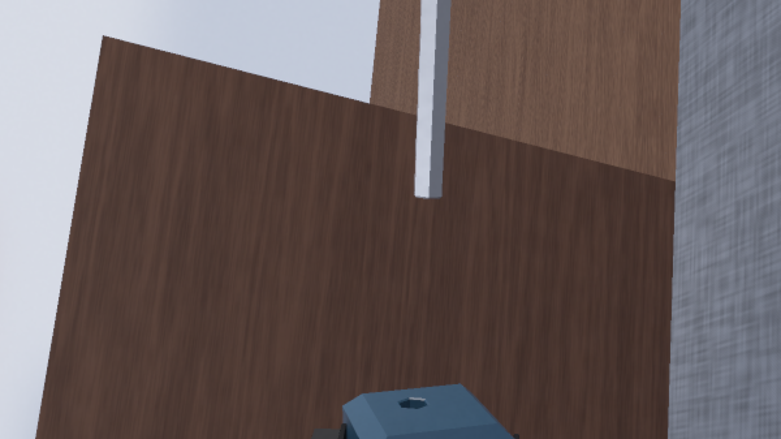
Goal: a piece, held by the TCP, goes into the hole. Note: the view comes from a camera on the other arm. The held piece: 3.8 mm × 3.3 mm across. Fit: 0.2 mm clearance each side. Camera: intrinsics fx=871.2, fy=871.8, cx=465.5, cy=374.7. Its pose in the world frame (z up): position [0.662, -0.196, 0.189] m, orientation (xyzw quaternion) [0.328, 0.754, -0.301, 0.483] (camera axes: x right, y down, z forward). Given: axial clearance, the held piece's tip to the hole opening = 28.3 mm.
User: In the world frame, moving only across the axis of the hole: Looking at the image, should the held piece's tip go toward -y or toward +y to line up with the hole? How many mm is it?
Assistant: -y, 3 mm

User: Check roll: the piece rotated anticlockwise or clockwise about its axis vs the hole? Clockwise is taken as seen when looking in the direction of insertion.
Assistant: clockwise

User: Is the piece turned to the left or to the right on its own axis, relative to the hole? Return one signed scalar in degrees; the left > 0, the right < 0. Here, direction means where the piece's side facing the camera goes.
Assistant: +12

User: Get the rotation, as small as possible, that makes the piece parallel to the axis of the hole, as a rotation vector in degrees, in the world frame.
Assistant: [0, 3, 2]

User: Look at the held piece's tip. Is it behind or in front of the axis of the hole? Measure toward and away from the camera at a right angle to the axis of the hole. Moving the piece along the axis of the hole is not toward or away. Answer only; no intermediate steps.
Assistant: in front

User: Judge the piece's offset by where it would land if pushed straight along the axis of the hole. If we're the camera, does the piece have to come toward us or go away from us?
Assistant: away from us

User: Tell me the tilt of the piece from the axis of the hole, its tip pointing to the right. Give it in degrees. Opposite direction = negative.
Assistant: -3

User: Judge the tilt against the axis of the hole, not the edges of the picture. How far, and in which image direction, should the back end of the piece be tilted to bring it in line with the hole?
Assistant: 3° to the left

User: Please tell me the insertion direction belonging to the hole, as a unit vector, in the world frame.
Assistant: [0.92, 0.32, -0.24]

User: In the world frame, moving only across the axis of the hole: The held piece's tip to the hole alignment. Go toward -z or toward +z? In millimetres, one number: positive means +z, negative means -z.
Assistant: +1

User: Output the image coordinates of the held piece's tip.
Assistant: [427, 196]

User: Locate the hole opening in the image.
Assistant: [413, 403]

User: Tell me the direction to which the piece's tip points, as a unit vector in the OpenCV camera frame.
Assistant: [-0.06, 0.94, 0.34]

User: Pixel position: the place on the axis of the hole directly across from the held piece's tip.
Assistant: [410, 194]

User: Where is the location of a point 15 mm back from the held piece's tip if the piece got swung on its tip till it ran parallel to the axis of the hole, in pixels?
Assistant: [426, 68]

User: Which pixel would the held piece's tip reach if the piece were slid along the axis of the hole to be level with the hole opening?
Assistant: [429, 409]
